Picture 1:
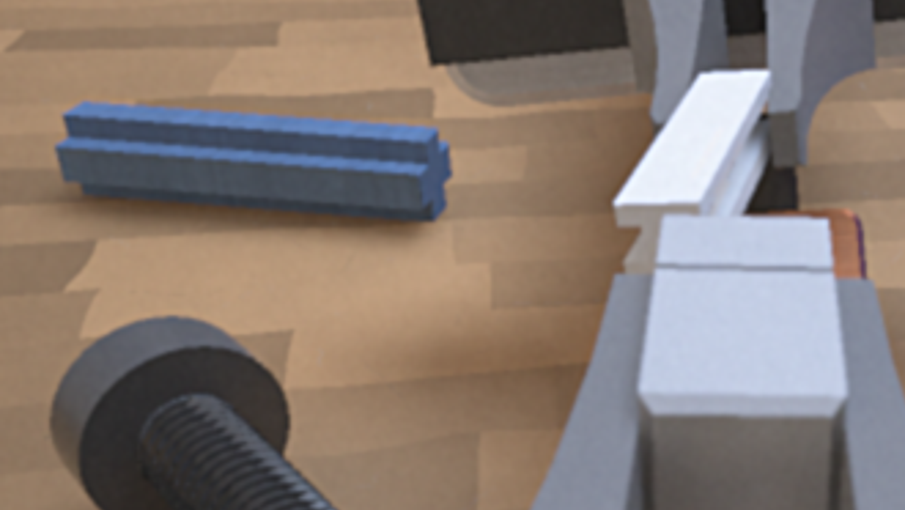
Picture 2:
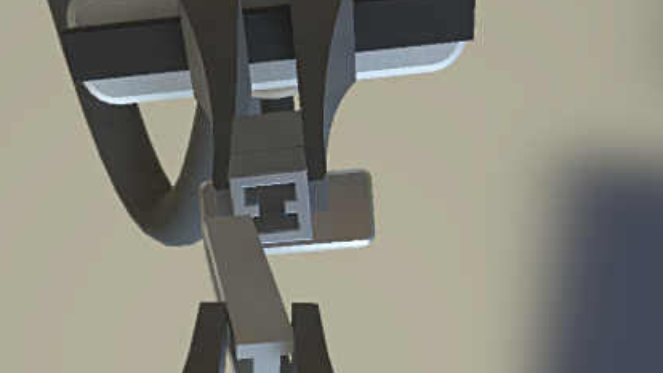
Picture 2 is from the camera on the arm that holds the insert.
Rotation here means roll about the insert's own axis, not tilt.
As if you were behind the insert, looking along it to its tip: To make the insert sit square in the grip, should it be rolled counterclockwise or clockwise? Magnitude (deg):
0°
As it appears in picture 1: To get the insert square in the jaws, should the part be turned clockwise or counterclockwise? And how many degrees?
0°
